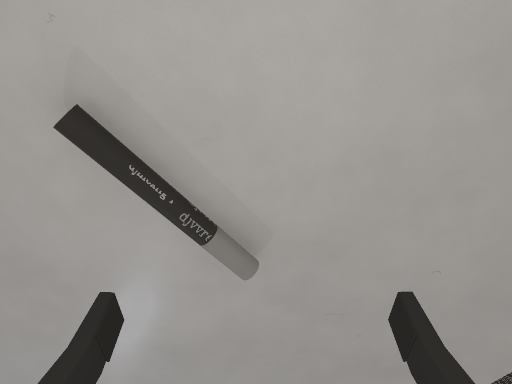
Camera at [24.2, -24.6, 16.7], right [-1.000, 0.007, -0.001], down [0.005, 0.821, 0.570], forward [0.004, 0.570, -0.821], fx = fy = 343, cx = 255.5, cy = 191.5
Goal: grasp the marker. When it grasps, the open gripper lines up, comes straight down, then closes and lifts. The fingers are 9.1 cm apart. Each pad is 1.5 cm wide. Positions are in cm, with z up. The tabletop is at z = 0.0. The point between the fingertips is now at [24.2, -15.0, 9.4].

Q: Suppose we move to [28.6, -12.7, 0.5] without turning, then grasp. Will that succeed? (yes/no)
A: yes

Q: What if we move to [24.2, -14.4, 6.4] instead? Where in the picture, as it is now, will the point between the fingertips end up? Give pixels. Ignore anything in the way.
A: [256, 251]

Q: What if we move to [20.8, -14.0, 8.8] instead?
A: [351, 307]
